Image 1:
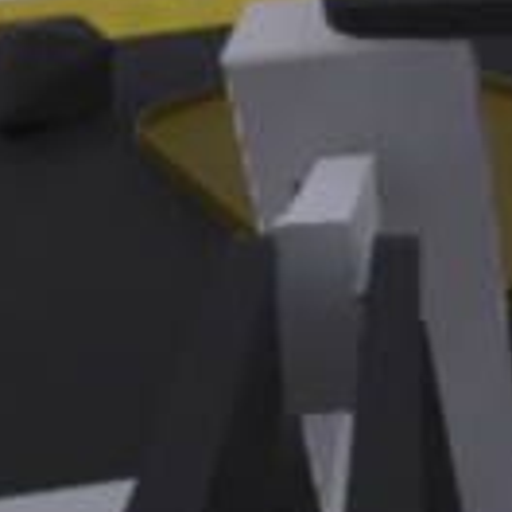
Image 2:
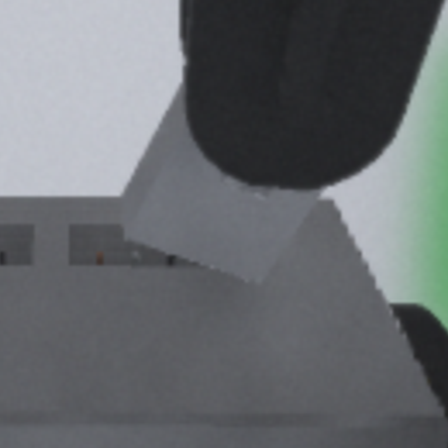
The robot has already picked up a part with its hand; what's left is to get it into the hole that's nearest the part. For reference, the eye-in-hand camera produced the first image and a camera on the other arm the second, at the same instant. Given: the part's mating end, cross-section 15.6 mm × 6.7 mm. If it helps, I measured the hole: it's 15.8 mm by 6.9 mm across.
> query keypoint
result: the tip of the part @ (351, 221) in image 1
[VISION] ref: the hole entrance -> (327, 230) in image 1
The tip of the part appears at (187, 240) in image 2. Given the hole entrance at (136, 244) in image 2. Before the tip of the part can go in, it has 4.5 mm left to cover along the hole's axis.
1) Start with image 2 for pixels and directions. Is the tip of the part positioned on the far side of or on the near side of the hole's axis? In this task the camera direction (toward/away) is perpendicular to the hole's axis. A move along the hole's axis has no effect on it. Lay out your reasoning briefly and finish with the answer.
Image 2: tip at (187, 240), hole at (136, 244)
Image 1: tip at (351, 221), hole at (327, 230)
Let g be the gap along the axis, d the offset away from image 2's camera, and s the offset to the right in image 2
s ≈ 5.6 mm
In image 2 it looks 0.9 mm out along the axis: 0.74 g + 0.67 d - 0.03 s = 0.9
In image 1 it looks 2.8 mm across the axis (right is positive): -0.99 d - 0.11 s = 2.8
Solving: g = 4.6 mm, d = -3.5 mm
Final answer: Near side
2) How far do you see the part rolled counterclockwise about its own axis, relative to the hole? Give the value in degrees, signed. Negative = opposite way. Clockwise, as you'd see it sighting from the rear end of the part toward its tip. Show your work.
Across its tip, its midline runs from (121, 217) to (252, 263)
Matched to the hole, that would run from (121, 219) to (251, 261)
So it's rolled about 2° clockwise
Final answer: -2
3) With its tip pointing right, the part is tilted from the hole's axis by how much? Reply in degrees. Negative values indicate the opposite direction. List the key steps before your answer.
Tip at (187, 240)
10 mm back along its center line: (229, 170)
If it were straight, that would be at (194, 164)
The difference has a component of 35.9 px right
At about 9.99 px/mm, that's 35.9 / 9.99 = 3.6 mm
Its rear end leans asin(3.6 / 10) = 21° that way, so its tip points left
Final answer: -21
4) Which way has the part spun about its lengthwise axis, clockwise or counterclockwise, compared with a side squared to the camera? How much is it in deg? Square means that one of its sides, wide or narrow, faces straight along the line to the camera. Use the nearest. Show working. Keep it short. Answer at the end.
Across its tip, its midline runs from (121, 217) to (252, 263)
Square to the camera, that would run from (126, 199) to (252, 284)
So it's rolled about 27° counterclockwise
Final answer: Counterclockwise, 27°
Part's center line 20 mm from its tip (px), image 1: (324, 296)
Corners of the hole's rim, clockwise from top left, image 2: (68, 223), (199, 224), (210, 266), (68, 265)
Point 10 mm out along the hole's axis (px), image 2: (140, 174)
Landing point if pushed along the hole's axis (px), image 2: (184, 272)
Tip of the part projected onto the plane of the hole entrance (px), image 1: (354, 196)
